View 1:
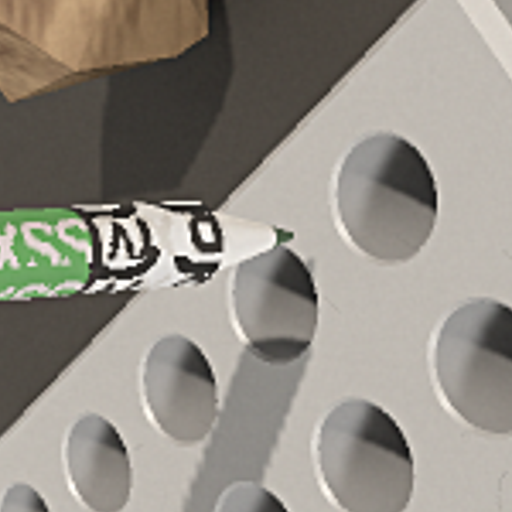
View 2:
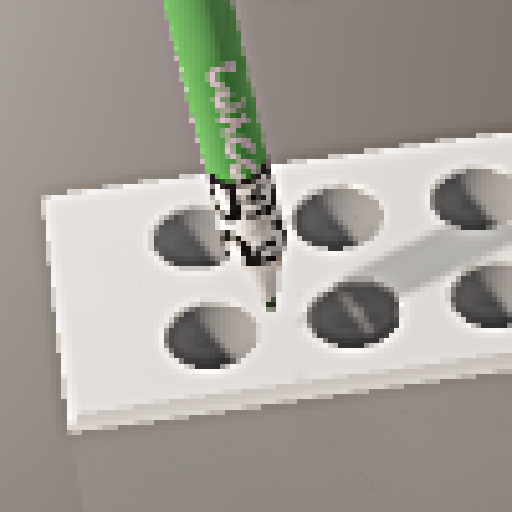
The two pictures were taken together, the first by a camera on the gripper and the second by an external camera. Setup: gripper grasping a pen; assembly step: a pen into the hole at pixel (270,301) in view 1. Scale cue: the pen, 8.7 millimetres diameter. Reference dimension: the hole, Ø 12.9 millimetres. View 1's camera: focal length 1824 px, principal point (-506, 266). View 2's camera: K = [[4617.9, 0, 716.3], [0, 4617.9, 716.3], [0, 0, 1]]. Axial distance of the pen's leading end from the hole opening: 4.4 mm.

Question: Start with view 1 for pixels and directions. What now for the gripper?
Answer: Swing the pen's rear end 3° toward the bottom of the picture and 3° further from the camera, pivoting on its leading end. Shift the pen 6.7 mm toward the bottom of the picture and 9.4 mm further from the camera. Then slide it straight in.
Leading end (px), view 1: (290, 235)
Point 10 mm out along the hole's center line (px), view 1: (197, 312)
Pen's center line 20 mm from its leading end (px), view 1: (139, 246)
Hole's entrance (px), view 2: (355, 313)
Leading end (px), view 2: (272, 310)
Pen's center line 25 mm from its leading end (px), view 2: (241, 182)
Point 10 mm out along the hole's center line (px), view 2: (348, 261)
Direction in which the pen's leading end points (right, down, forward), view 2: [0.09, 0.62, 0.78]
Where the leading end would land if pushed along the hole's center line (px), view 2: (275, 333)
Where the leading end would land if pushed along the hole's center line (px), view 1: (323, 231)
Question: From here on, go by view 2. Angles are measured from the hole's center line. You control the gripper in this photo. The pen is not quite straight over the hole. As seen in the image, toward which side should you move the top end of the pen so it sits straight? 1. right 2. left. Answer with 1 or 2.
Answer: 1
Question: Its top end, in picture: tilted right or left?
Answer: left
